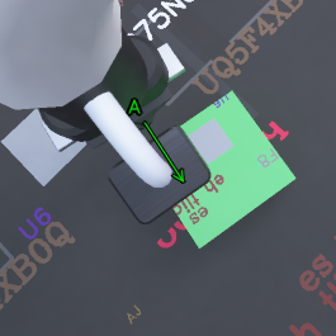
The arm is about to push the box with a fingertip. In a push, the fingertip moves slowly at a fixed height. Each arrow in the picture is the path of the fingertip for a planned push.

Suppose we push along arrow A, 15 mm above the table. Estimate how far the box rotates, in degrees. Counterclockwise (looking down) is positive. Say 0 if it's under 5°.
22
